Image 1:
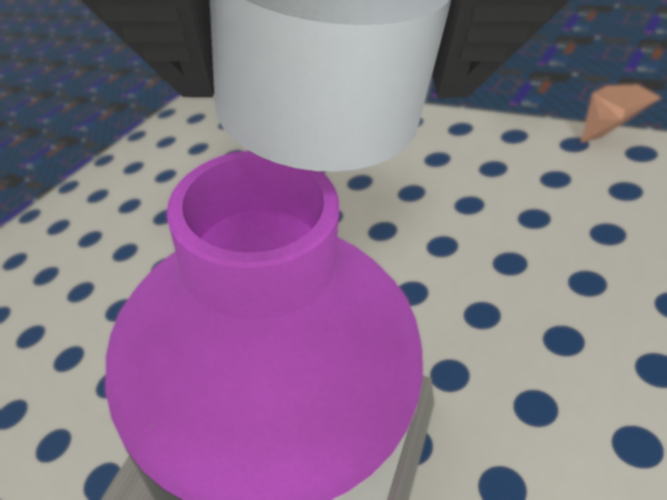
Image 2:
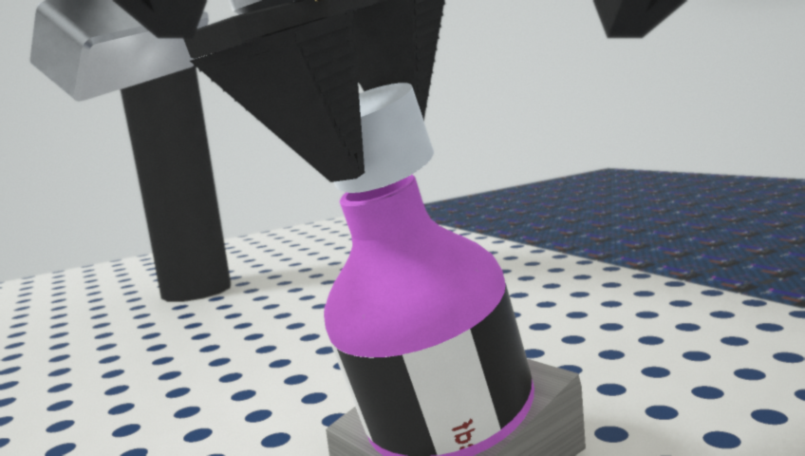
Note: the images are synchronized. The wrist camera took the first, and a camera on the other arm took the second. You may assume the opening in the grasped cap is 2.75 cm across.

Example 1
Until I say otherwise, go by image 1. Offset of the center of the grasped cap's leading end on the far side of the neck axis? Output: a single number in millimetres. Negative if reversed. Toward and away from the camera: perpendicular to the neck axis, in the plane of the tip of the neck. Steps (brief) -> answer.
Image 1: leading end at [318, 107], neck at [253, 200]
Image 2: leading end at [384, 168], neck at [376, 187]
Let g be the gap along the axis, d the offset away from image 1's camera, and s the offset to the right in image 1
s ≈ 10.6 mm
In image 1 it looks 13.9 mm out along the axis: 0.74 g + 0.67 d - 0.05 s = 13.9
In image 2 it looks 4.9 mm out along the axis: 0.96 g - 0.14 d - 0.23 s = 4.9
Solving: g = 9.3 mm, d = 11.3 mm
Answer: 11.3
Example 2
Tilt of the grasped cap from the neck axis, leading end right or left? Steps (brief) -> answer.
Leading end at [318, 107]
10 mm back along its center line: [324, 48]
If it were straight, that would be at [319, 48]
The difference has a component of 5.0 px right
At about 6.84 px/mm, that's 5.0 / 6.84 = 0.7 mm
Its back end leans asin(0.7 / 10) = 4° that way, so its leading end points left
Answer: Left
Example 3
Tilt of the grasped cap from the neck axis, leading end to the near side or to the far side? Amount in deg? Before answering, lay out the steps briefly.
Leading end at [318, 107]
10 mm back along its center line: [324, 48]
If it were straight, that would be at [319, 48]
The difference has a component of 0.2 px to the near side
At about 3.41 px/mm, that's 0.2 / 3.41 = 0.1 mm
Its back end leans asin(0.1 / 10) = 1° that way, so its leading end points to the far side
Answer: Far side, 1°
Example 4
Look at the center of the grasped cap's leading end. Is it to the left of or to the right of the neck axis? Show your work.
Leading end at [318, 107], neck at [253, 200]
Gap along the axis ≈ 9.3 mm
Pushed straight on, it lands at [317, 154]
Its miss has a component of 64.8 px right
Scale that way ≈ 6.12 px/mm
Offset = 64.8 / 6.12 = 10.6 mm
Answer: Right
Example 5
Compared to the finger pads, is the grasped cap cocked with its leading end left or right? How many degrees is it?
Left, 6°
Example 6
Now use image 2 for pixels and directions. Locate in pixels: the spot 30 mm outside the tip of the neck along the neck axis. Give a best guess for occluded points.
[348, 102]
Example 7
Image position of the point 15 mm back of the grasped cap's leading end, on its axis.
[368, 123]
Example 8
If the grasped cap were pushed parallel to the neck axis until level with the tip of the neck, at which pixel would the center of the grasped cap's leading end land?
[393, 195]
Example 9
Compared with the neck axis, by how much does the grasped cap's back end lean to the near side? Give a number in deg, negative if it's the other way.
3
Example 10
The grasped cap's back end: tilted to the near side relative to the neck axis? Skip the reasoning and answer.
Yes
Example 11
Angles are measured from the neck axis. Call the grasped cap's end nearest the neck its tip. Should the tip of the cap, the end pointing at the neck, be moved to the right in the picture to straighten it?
No
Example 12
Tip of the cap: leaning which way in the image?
Right
